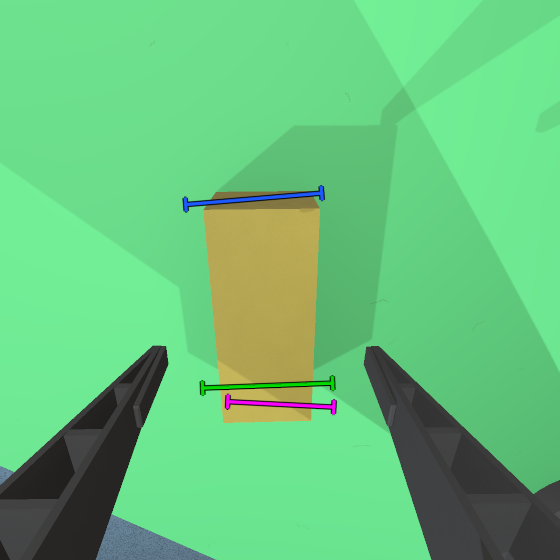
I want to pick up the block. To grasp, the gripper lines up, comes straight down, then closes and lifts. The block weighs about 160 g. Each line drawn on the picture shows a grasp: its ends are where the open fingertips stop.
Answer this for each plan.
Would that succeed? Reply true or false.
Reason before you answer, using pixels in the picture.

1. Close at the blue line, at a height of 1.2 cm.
Open fingertips: (185, 204) and (321, 193)
Way in: clear.
The fingers overlap it by 2.4 cm from their tips.
Width at the pads: 4.4 cm
Once gripped, the pads press on it head-on.
Weight: about 160 g
Center of mass: (265, 310), 5.4 cm horizontally from the middle of where it's gripped
The pads can hold that.
Answer: true
